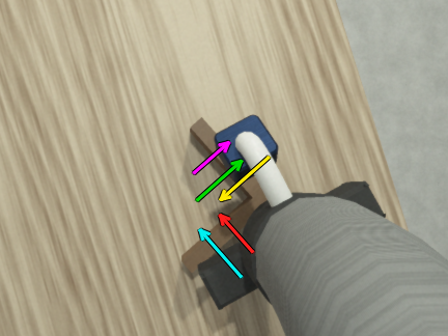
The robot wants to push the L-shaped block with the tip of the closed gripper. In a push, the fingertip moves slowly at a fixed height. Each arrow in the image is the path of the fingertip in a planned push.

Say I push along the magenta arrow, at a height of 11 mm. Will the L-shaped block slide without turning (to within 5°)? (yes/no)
no
